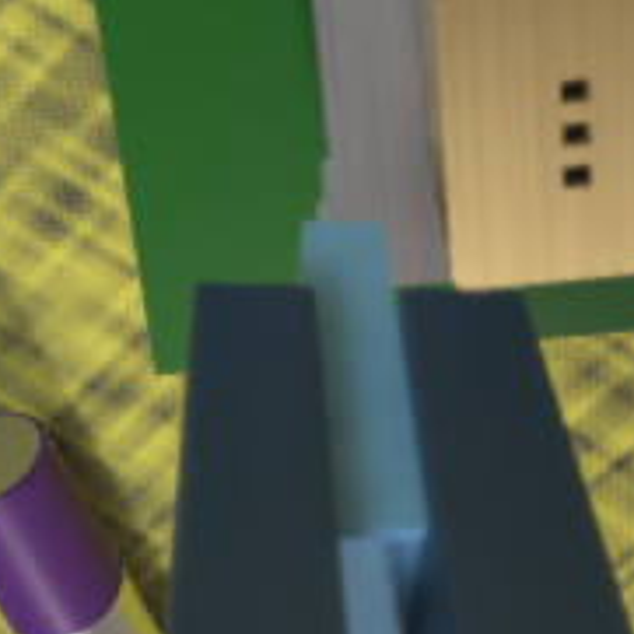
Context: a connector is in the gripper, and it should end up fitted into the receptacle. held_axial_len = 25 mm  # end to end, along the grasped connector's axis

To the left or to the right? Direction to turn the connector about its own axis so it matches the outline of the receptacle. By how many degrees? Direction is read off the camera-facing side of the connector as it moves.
left, 9 degrees

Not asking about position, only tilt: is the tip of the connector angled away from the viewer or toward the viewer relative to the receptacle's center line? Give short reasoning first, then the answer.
If it were straight, the connector would be seen about 36° from end-on
It's seen about 38° from end-on
Its back end leans 38 - 36 = 2° away from the viewer, so its tip points toward the viewer
So: toward

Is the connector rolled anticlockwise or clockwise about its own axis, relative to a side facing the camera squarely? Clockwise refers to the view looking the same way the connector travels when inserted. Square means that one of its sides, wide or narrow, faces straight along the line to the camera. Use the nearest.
clockwise
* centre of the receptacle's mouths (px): (576, 134)
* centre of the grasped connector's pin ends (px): (325, 207)
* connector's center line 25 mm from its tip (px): (370, 606)
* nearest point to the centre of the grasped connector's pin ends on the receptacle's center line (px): (592, 185)
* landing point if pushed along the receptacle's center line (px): (318, 156)
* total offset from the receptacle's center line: 12.7 mm
